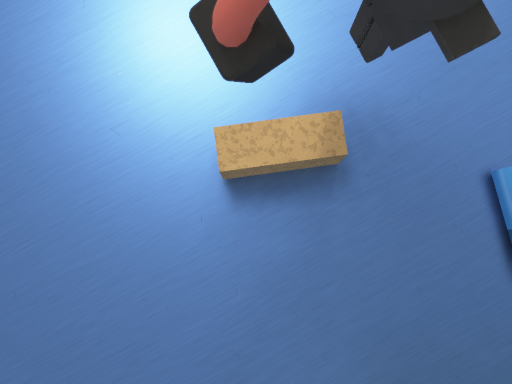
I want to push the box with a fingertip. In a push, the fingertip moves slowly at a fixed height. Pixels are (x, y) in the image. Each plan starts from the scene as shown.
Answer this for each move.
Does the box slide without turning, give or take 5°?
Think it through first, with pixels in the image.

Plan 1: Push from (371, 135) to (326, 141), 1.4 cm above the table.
Center of mass: (279, 146)
The line of the push goes through the center of mass.
That leaves almost no lever to turn it.
Answer: Yes.

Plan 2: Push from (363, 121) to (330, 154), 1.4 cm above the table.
Center of mass: (279, 146)
Looking along the push, its line passes 2.7 cm left of the center of mass.
Pushing on the left turns it clockwise.
Answer: No.

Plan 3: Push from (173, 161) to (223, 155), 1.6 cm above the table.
Center of mass: (279, 146)
The line of the push goes through the center of mass.
That leaves almost no lever to turn it.
Answer: Yes.

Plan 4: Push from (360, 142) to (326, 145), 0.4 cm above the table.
Center of mass: (279, 146)
The line of the push goes through the center of mass.
That leaves almost no lever to turn it.
Answer: Yes.

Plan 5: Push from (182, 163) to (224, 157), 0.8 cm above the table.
Center of mass: (279, 146)
Looking along the push, its line passes 0.1 cm right of the center of mass.
That leaves almost no lever to turn it.
Answer: Yes.
